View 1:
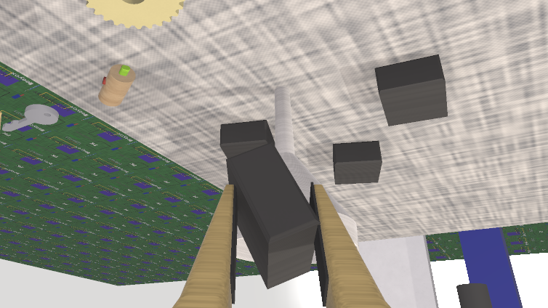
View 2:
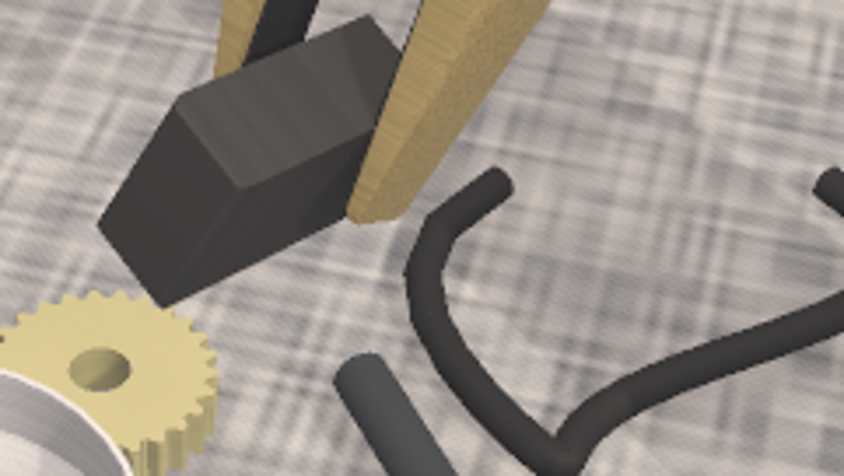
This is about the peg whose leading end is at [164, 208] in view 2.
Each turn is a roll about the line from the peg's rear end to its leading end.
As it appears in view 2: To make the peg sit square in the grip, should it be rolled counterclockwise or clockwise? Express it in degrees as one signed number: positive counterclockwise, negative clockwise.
24

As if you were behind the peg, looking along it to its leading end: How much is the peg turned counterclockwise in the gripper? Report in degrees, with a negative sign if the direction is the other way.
24
